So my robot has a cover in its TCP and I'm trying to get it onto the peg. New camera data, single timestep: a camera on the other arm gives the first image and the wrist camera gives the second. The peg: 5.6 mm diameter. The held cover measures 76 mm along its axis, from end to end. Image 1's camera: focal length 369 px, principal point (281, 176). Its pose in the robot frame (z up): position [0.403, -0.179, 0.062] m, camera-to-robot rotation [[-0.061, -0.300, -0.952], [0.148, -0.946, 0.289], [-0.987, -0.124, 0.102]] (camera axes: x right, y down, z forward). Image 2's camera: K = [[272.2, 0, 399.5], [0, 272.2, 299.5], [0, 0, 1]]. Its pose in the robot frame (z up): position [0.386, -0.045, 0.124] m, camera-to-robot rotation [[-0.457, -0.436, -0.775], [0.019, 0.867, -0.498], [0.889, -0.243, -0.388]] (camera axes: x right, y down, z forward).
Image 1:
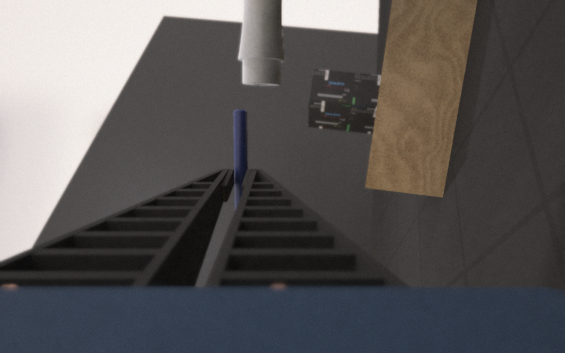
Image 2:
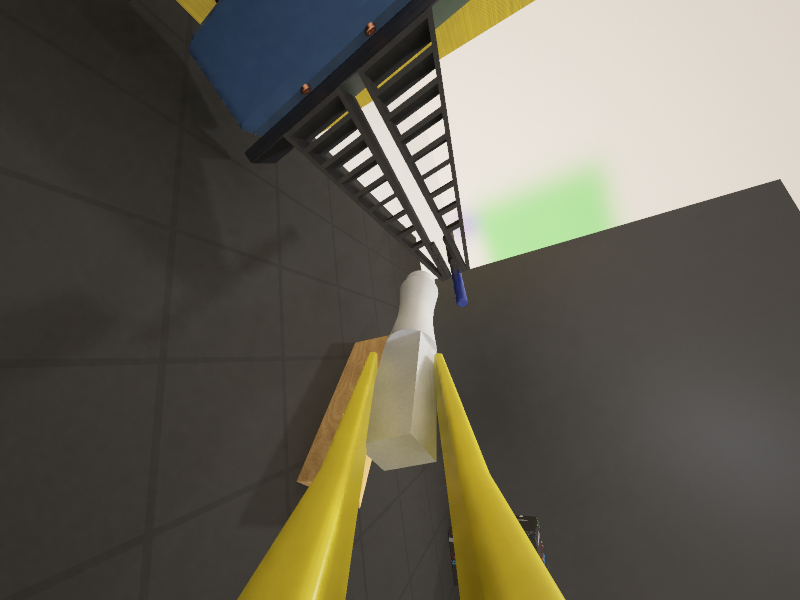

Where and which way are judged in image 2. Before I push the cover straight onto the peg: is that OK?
No. Tilt the cover's tail end 3.1° right and 4.1° away from the camera, pivoting on its leading end. Move the cover 19 mm right and 19 mm away from the camera. Then guide it straight on.
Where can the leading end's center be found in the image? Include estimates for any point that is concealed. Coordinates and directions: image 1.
(261, 84)
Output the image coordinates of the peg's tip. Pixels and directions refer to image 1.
(240, 110)
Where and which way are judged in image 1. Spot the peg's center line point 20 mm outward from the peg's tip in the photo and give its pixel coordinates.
(239, 60)
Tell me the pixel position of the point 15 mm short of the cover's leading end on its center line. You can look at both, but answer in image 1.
(262, 39)
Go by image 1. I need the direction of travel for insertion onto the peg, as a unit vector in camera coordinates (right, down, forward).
[0.00, 0.99, 0.10]
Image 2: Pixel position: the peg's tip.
(462, 303)
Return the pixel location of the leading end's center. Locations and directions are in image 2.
(420, 283)
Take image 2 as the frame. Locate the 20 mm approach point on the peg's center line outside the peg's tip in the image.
(467, 330)
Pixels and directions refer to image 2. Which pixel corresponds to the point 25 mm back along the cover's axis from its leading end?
(415, 315)
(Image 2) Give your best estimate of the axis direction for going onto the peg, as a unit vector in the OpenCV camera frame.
[0.06, -0.59, 0.81]
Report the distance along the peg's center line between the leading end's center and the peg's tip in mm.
7 mm
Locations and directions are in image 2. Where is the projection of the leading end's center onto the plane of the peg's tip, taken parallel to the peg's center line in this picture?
(420, 275)
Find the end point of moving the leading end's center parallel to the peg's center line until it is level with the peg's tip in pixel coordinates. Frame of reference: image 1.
(261, 104)
